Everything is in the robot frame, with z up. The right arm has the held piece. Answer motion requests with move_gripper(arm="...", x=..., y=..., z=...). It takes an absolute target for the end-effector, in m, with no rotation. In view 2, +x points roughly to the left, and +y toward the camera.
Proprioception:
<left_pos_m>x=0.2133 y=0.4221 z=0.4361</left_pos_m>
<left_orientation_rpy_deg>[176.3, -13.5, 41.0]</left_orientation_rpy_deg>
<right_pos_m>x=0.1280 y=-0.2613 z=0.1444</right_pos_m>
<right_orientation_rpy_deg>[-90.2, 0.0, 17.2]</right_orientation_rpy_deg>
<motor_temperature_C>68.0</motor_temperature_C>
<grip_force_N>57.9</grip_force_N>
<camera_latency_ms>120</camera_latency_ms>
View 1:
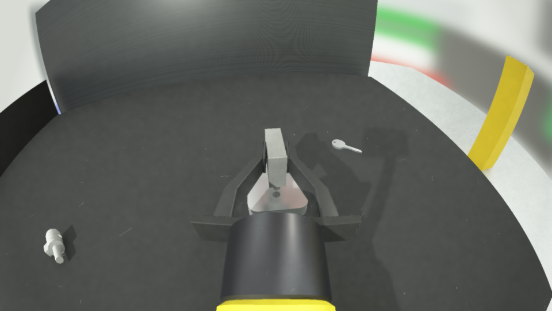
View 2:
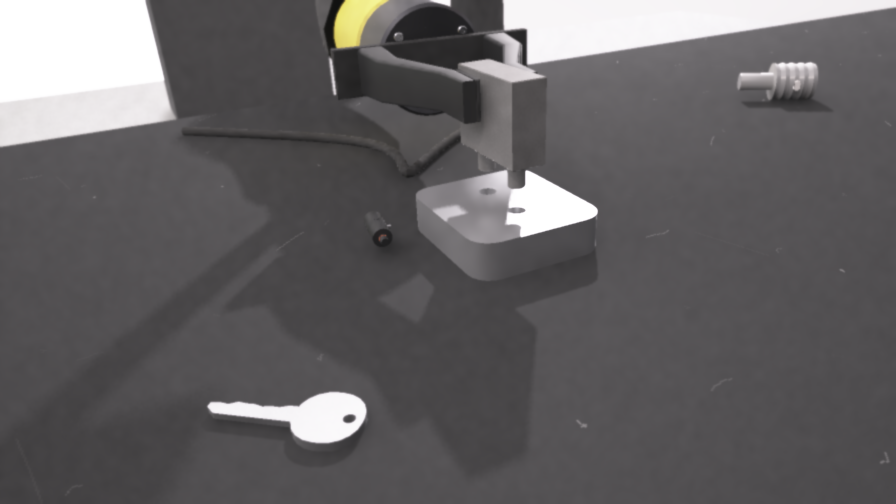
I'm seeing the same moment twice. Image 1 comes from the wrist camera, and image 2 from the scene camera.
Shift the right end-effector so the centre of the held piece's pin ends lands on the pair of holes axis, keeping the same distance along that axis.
move_gripper(arm="right", x=0.1279, y=-0.2611, z=0.1444)
